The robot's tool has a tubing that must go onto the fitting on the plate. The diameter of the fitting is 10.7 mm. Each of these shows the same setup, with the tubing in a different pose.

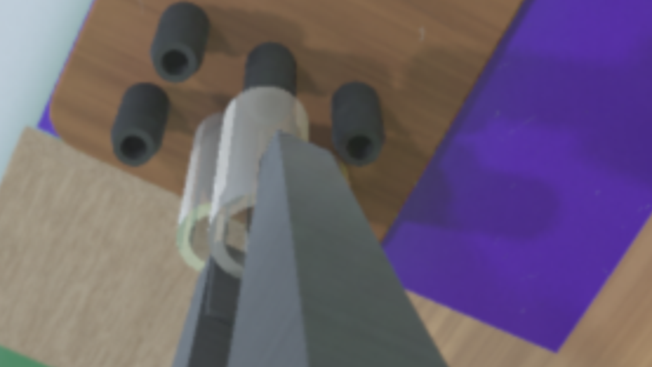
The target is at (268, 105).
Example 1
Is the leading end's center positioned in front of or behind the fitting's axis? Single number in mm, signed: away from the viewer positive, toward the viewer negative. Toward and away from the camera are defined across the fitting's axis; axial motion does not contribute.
-1.8
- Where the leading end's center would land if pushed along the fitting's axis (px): (267, 96)

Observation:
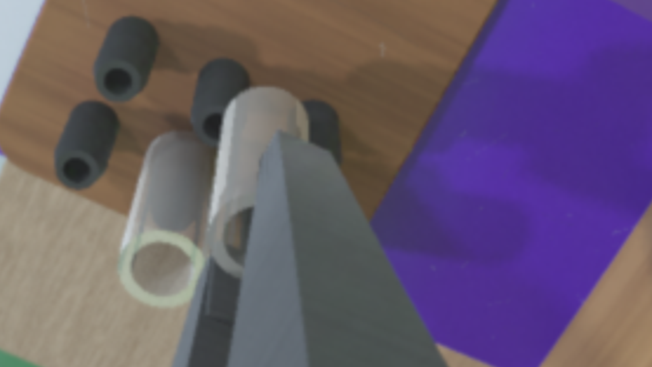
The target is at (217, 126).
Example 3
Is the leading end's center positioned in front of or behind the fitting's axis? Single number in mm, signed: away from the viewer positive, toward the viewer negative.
-1.3
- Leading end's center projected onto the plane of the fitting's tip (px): (265, 124)

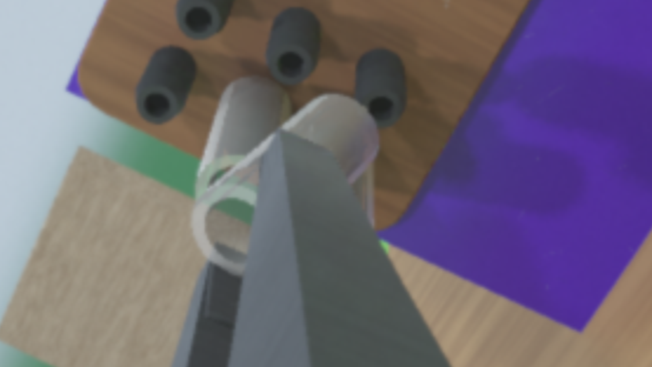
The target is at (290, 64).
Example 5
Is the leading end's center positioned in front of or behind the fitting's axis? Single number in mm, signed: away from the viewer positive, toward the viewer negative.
+5.0
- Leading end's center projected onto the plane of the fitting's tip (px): (341, 94)
